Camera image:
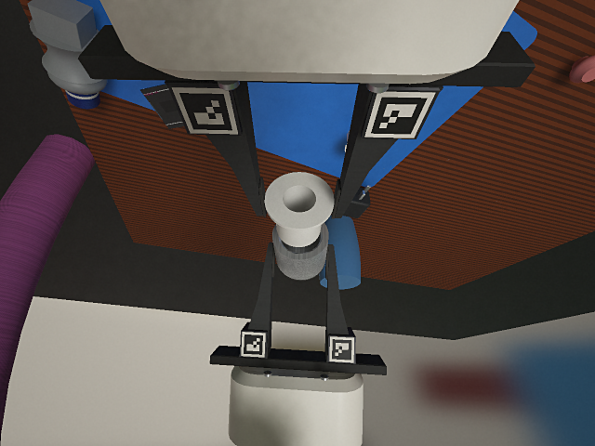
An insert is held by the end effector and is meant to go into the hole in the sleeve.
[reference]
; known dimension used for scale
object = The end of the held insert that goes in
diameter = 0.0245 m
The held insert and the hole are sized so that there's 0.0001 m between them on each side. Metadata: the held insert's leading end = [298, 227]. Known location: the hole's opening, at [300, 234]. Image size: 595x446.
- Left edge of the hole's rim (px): [280, 234]
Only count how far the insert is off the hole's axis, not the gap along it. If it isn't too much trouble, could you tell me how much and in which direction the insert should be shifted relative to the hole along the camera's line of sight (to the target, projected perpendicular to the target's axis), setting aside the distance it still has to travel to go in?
3.9 mm away from the camera
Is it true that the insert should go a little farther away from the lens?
Yes
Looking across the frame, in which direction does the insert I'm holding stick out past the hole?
To the left.
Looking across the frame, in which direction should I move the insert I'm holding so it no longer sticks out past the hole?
To the right.
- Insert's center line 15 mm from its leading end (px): [299, 212]
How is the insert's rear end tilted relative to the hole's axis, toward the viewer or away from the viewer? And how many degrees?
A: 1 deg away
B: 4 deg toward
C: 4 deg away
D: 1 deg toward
B
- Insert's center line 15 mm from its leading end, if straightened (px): [298, 211]
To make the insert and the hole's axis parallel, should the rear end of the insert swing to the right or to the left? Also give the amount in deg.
2 deg left
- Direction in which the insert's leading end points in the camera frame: [0.00, 0.52, 0.86]
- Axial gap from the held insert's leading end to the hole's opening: 13.0 mm
